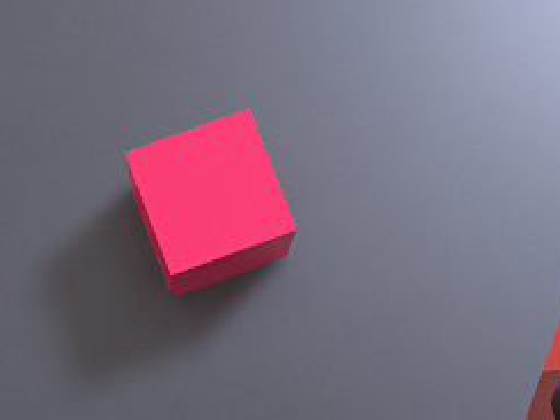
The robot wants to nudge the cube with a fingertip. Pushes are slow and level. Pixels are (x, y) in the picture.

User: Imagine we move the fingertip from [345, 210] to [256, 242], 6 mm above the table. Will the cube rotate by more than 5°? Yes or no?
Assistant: Yes
